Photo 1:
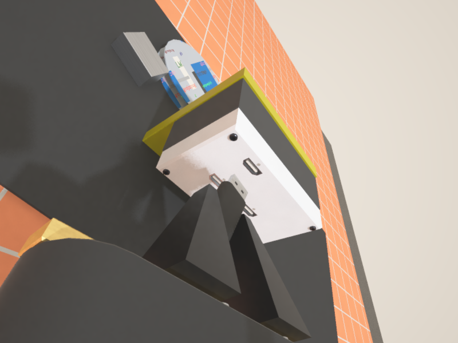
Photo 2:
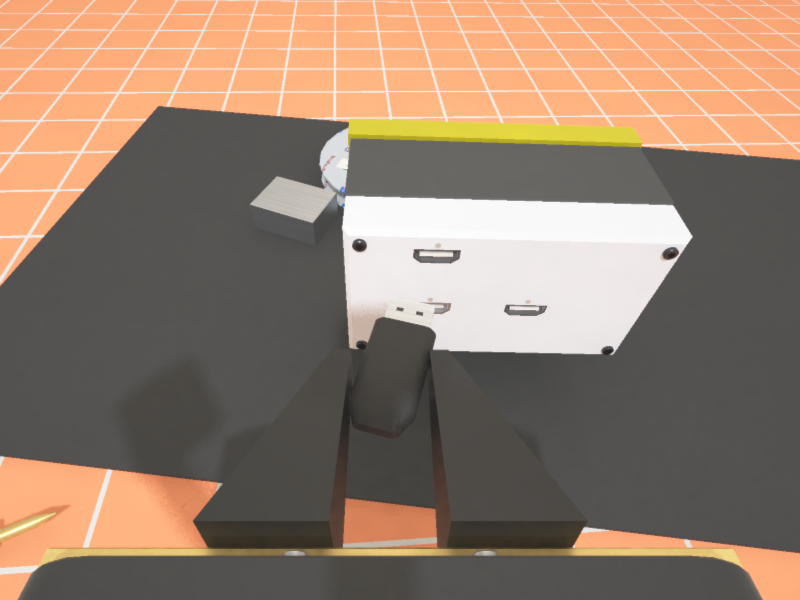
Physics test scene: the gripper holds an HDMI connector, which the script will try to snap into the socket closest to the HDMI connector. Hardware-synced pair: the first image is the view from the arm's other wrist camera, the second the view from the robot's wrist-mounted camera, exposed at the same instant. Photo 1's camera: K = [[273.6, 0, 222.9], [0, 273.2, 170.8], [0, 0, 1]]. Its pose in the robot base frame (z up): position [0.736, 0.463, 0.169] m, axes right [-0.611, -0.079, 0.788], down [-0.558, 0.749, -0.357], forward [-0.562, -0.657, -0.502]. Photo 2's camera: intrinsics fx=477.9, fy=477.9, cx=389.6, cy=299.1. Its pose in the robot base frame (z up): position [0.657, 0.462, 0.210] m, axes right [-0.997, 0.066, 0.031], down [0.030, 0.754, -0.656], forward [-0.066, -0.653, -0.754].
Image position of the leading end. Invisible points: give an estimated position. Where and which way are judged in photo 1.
(238, 184)

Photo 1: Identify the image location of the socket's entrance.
(251, 167)

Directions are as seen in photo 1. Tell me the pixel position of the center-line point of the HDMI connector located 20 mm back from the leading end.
(226, 207)

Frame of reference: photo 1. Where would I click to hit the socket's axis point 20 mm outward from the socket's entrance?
(249, 191)

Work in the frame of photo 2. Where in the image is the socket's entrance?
(436, 256)

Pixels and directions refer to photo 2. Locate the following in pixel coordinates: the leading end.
(413, 304)

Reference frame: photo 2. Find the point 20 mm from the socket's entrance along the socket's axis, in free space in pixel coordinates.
(440, 301)

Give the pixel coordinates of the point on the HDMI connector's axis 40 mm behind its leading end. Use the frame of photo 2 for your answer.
(377, 422)

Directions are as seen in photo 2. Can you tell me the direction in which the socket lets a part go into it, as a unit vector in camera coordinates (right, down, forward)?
[0.00, -0.75, 0.66]

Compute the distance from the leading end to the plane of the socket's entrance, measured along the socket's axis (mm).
20 mm

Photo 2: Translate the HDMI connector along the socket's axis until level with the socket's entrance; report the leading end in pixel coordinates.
(411, 260)

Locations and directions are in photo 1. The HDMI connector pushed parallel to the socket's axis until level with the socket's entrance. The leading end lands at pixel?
(241, 160)

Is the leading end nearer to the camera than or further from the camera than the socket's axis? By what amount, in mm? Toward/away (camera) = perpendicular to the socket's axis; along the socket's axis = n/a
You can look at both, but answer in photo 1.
Nearer, 5 mm

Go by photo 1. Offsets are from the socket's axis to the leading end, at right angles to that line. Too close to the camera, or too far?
Too close.

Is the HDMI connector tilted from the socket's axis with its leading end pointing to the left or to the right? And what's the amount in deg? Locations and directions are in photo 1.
Right, 14°

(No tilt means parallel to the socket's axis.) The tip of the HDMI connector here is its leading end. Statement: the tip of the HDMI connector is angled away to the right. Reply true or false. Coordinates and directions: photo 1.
true

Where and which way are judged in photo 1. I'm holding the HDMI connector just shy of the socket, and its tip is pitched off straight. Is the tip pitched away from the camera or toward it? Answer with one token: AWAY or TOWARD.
AWAY

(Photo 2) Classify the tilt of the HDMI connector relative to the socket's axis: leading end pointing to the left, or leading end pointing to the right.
Right

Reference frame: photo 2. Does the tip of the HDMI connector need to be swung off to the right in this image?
No.

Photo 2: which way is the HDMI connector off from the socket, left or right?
left

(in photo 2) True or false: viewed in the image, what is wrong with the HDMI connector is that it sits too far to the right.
False
